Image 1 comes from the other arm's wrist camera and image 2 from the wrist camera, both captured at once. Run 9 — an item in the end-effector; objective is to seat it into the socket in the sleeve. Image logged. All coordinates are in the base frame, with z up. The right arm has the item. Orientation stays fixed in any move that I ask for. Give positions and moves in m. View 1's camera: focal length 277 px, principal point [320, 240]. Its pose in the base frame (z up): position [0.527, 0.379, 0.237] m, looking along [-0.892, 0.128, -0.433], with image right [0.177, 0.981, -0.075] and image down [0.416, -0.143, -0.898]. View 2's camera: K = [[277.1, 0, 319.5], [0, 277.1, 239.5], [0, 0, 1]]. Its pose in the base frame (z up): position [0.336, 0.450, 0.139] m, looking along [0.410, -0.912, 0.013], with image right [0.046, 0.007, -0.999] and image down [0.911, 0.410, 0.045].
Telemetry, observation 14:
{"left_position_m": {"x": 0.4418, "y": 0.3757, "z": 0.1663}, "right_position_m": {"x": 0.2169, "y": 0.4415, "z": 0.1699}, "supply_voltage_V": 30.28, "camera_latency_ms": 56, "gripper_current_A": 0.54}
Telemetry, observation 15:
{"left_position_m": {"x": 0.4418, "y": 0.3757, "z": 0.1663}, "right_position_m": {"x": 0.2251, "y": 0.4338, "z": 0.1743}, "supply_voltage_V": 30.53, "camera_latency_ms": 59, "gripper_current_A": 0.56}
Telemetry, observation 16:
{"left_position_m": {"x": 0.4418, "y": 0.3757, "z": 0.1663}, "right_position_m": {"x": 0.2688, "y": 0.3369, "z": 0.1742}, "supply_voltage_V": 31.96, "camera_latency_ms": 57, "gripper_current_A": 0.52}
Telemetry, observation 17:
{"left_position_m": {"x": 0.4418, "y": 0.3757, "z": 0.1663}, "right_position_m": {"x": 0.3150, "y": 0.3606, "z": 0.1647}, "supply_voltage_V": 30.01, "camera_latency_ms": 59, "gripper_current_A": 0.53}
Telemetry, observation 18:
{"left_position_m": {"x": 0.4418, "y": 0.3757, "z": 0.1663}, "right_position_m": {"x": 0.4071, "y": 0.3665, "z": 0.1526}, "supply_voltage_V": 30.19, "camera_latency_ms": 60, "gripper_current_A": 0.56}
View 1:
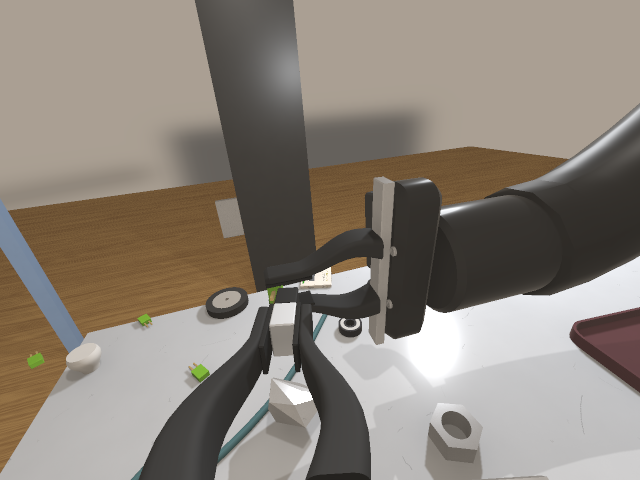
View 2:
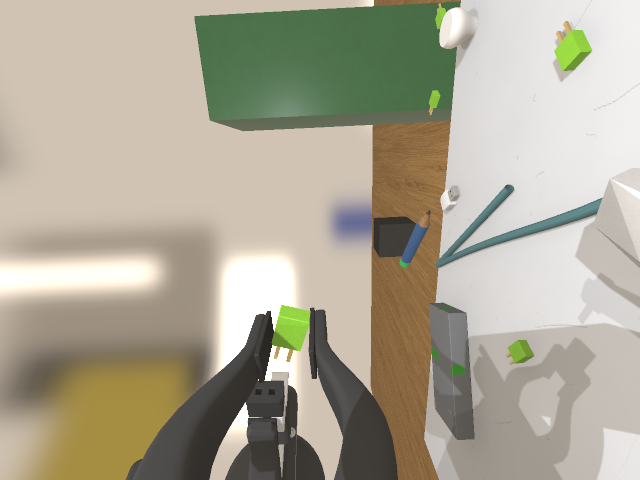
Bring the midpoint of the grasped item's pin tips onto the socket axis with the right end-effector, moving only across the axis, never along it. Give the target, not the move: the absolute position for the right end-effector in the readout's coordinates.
{"x": 0.4080, "y": 0.3754, "z": 0.1582}
